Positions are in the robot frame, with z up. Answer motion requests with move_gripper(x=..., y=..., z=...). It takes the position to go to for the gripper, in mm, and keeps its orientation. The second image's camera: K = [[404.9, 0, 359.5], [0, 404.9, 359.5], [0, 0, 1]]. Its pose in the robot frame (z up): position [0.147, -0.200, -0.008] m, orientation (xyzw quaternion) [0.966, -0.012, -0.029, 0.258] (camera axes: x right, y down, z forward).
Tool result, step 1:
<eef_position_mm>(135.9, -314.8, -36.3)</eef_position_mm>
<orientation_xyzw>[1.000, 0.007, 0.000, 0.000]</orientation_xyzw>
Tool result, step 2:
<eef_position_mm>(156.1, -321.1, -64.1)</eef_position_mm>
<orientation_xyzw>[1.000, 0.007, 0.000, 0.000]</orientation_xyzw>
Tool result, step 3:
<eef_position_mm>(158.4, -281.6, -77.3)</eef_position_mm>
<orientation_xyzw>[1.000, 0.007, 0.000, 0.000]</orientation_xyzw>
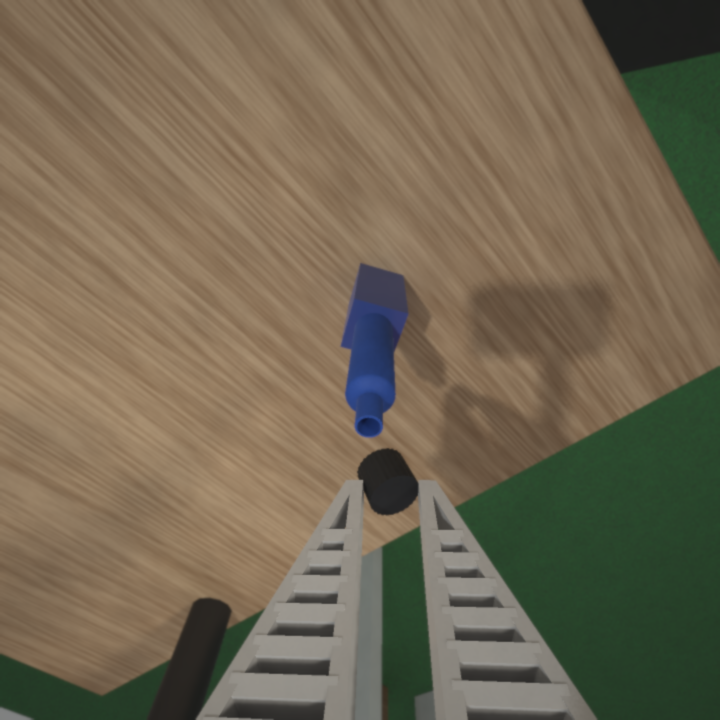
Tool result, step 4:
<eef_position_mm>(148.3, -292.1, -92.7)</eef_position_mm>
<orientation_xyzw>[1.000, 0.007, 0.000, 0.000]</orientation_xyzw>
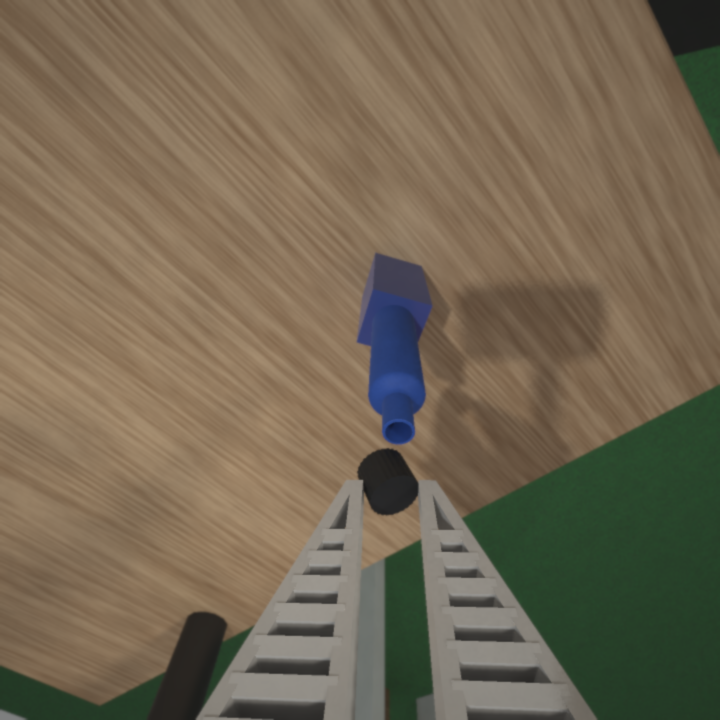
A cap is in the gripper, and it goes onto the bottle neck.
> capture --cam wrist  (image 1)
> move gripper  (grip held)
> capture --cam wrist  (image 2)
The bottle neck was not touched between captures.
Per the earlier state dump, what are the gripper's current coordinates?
(148.3, -292.1, -92.7)
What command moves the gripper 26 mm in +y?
move_gripper(x=148.3, y=-266.1, z=-92.7)
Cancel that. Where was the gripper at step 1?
(135.9, -314.8, -36.3)
